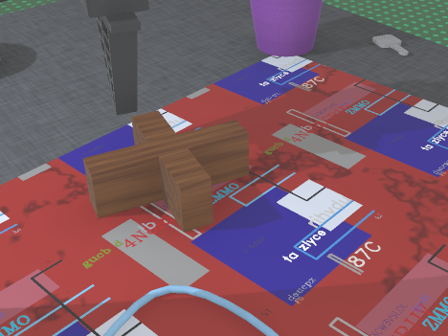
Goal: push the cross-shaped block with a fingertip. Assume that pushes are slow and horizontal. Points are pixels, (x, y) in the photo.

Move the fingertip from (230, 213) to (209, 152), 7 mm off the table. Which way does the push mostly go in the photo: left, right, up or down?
up

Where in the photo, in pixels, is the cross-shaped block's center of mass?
(170, 166)

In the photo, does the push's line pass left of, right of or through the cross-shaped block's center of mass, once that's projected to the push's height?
Right of it

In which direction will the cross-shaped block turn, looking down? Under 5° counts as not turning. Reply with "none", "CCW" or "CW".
CCW
